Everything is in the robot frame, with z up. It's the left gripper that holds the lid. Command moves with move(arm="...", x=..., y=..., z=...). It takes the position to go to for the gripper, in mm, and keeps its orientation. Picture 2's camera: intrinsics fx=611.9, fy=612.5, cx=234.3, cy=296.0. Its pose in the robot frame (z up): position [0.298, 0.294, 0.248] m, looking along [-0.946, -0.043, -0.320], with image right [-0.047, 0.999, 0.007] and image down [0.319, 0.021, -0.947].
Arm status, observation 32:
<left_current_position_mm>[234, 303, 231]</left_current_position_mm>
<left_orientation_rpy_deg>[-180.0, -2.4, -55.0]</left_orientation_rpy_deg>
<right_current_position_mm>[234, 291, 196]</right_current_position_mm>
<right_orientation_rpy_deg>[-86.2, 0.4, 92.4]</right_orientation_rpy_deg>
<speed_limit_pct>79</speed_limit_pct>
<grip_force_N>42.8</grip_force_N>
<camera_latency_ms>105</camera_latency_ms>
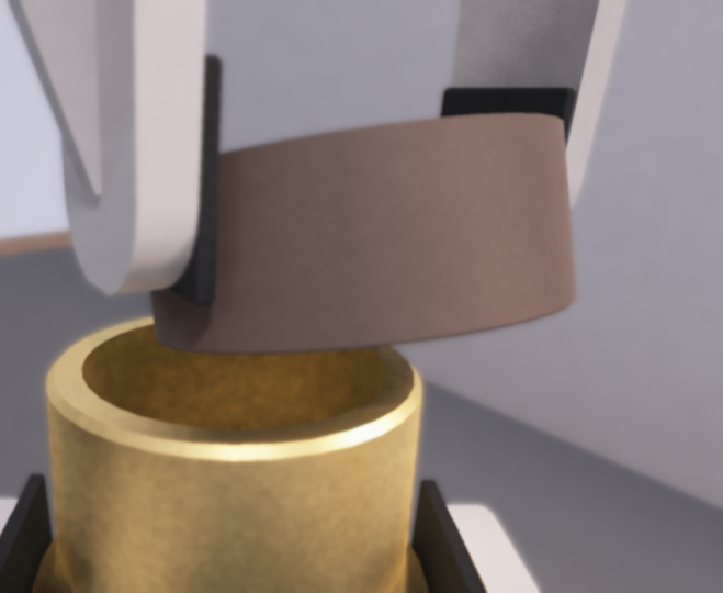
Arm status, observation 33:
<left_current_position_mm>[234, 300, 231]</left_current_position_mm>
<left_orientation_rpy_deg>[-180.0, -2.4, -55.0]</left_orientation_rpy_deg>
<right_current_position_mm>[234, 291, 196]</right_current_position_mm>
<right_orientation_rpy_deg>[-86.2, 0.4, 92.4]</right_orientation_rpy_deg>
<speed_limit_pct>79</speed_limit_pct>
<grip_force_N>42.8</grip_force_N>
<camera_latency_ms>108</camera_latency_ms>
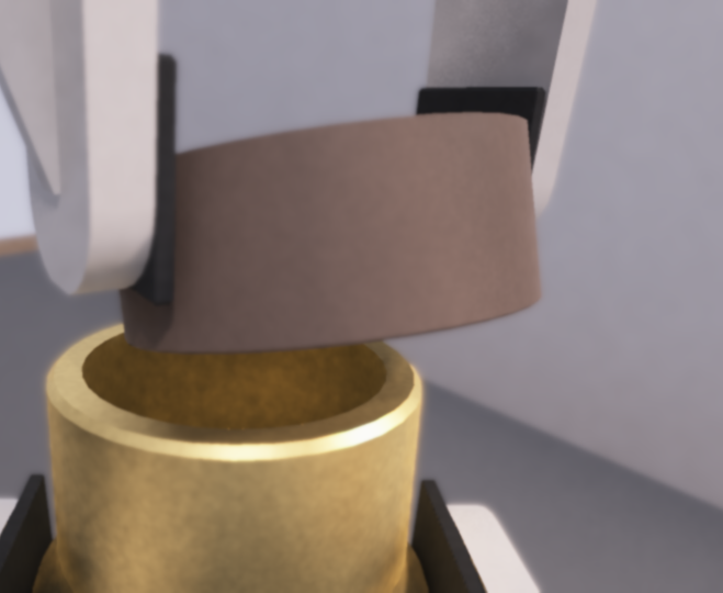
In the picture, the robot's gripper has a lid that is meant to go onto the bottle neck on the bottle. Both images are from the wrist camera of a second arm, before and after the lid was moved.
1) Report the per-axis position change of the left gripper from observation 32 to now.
[0, -3, 0]
